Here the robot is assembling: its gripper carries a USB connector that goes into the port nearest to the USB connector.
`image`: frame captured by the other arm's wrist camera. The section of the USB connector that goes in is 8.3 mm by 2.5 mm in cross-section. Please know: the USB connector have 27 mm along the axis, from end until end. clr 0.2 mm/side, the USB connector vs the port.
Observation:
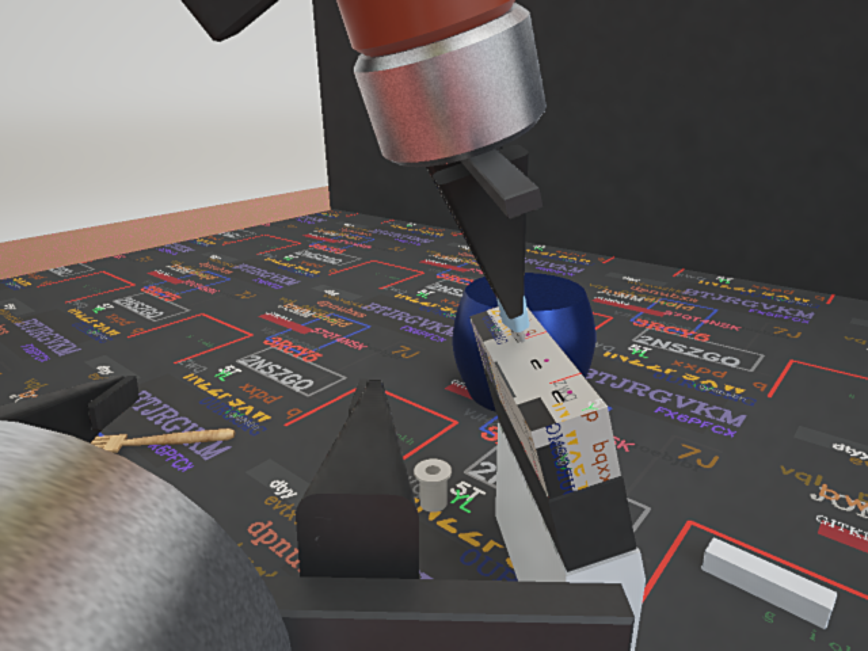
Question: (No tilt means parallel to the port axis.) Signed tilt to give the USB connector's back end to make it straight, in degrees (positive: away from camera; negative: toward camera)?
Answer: +9°

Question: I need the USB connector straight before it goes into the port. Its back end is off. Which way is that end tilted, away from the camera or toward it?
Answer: Toward the camera.

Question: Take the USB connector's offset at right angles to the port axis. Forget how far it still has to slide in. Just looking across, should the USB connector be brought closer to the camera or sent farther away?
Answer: farther away

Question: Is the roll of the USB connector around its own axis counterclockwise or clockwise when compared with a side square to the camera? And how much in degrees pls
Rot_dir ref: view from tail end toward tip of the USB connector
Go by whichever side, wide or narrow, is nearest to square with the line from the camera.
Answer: Hard to tell from this view: somewhere between 17 deg counterclockwise and 49 deg counterclockwise. I'd look again from closer, or from another side.

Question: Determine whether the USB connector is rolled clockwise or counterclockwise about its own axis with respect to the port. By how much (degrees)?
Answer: Can't tell exactly from this view: probably between 4 deg counterclockwise and 36 deg counterclockwise. I'd look again from closer, or from another side.

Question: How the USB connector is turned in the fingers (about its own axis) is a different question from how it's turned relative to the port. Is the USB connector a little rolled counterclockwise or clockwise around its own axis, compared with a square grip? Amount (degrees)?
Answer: Can't tell exactly from this view: probably between 13 deg counterclockwise and 45 deg counterclockwise. I'd look again from closer, or from another side.
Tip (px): (518, 338)
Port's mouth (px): (518, 338)
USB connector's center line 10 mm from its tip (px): (514, 318)
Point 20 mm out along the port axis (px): (507, 295)
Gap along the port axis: 1 mm
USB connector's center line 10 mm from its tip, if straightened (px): (513, 317)
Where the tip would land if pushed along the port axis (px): (519, 340)
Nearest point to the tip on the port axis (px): (517, 336)
